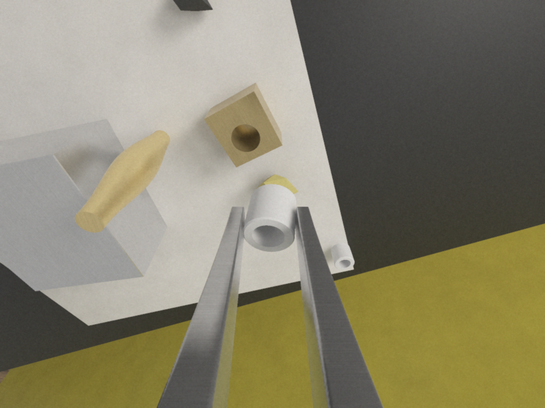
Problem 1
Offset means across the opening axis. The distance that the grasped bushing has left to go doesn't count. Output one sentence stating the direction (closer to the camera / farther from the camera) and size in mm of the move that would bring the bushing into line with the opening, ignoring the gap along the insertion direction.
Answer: Move it 6.5 mm farther from the camera.
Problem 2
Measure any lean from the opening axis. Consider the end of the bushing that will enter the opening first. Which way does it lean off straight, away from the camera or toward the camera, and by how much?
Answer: Toward the camera, 7°
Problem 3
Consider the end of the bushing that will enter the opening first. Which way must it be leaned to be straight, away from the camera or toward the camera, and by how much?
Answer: Away from the camera, 7°
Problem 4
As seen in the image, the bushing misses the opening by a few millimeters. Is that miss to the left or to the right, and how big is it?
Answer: To the right, 17.9 mm
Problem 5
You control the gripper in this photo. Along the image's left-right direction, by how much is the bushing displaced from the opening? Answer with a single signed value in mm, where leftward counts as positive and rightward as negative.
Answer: -17.9 mm
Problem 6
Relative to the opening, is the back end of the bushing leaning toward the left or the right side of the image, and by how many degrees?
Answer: Toward the left side, 5 degrees
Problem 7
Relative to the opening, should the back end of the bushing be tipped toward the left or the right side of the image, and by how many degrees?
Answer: Toward the right side, 5 degrees
